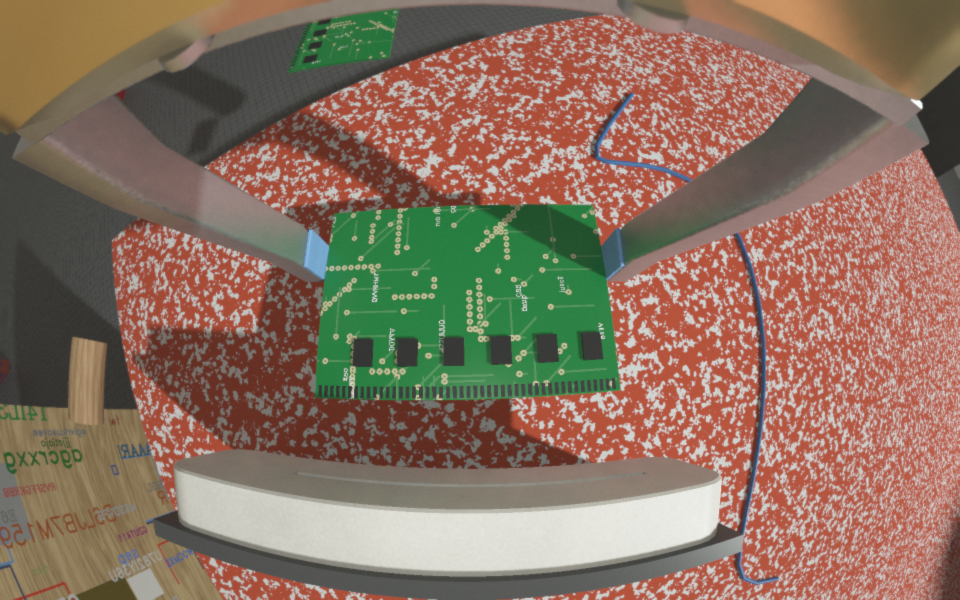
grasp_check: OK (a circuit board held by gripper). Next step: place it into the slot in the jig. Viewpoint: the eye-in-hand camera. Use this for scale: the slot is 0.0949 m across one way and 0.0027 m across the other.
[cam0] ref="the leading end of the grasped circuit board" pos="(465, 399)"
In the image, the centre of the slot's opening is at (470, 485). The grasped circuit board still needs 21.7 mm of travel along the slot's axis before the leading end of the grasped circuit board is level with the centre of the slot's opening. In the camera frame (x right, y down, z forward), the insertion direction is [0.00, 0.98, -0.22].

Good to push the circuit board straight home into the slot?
No. Swing the circuit board's back end 7 degrees to the near side, pivoting on its leading end. Shift the circuit board 0.1 cm right and 1.6 cm to the near side. Then guide it straight in.
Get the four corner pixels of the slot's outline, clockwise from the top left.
(297, 474), (301, 472), (638, 472), (643, 474)
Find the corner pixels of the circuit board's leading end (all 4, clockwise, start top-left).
(321, 398), (613, 390), (611, 391), (323, 398)
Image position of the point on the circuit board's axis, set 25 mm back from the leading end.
(464, 317)
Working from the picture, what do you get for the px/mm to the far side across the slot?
1.0
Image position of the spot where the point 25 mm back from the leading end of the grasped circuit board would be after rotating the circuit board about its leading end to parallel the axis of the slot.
(466, 315)
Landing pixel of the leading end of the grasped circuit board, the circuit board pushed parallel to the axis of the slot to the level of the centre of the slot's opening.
(465, 471)
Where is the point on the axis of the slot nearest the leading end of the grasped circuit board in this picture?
(470, 402)
